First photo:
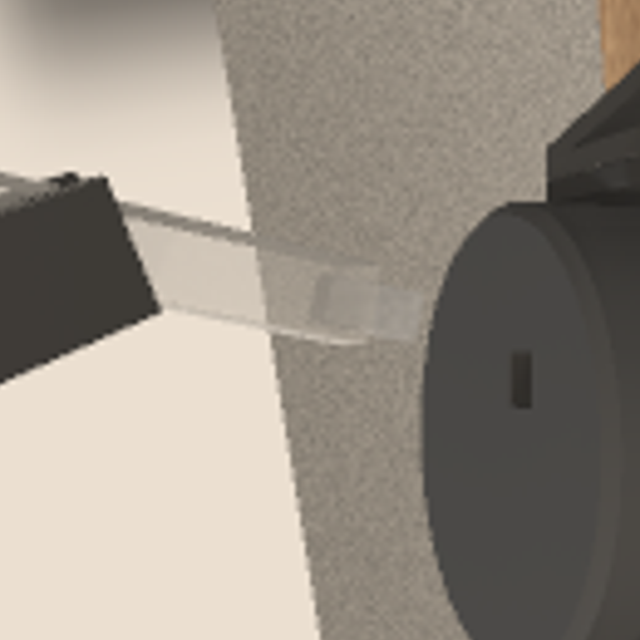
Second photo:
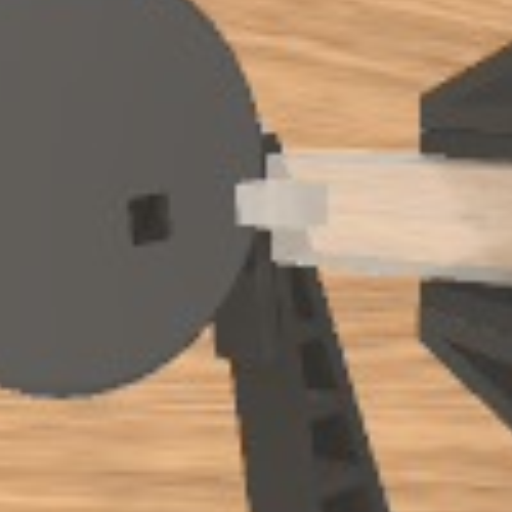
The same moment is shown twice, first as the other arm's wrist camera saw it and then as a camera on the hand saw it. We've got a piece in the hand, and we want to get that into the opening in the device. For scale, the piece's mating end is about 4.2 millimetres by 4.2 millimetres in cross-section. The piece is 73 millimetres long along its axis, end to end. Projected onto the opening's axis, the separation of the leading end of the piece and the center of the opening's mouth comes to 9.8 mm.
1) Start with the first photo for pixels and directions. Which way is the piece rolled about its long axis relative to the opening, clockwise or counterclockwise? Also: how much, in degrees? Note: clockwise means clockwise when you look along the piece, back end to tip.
Unclear from this view: probably between 5.0 degrees clockwise and 26.0 degrees counterclockwise. A closer look or another angle would help.

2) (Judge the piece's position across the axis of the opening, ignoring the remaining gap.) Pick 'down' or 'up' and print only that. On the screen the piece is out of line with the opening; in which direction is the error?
up

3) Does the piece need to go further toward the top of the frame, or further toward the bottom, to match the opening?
Further toward the bottom

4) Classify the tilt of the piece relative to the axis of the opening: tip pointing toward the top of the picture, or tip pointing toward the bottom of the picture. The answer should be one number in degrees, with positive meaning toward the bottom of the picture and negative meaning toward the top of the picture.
11.3

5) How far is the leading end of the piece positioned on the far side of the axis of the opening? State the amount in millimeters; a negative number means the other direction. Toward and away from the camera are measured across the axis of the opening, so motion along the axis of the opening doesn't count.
1.4

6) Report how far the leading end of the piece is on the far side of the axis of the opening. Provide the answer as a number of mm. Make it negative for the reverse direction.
1.4

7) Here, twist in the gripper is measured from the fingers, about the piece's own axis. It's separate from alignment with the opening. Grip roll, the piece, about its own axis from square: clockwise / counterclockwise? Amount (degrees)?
Hard to tell from this view: probably between 1.0 degrees clockwise and 29.0 degrees counterclockwise. I'd look again from closer, or from another side.

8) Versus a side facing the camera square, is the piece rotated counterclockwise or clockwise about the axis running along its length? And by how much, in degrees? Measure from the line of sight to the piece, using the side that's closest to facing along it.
Can't tell exactly from this view: probably between 7.0 degrees clockwise and 40.0 degrees counterclockwise. I'd look again from closer, or from another side.
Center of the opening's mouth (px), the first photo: (520, 379)
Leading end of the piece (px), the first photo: (411, 317)
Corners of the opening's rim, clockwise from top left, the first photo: (509, 352), (531, 352), (531, 407), (509, 405)
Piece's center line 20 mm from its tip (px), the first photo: (183, 266)
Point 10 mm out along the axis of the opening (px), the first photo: (414, 380)
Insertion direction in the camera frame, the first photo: [0.89, 0.00, 0.45]
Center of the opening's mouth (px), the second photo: (150, 219)
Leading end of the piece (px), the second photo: (249, 201)
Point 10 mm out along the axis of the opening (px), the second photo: (208, 224)
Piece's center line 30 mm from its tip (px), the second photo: (502, 218)
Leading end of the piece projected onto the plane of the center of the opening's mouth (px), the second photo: (192, 196)
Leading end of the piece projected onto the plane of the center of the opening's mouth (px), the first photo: (514, 318)

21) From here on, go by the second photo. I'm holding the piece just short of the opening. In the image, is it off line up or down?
up

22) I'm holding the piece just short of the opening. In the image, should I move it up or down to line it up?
down
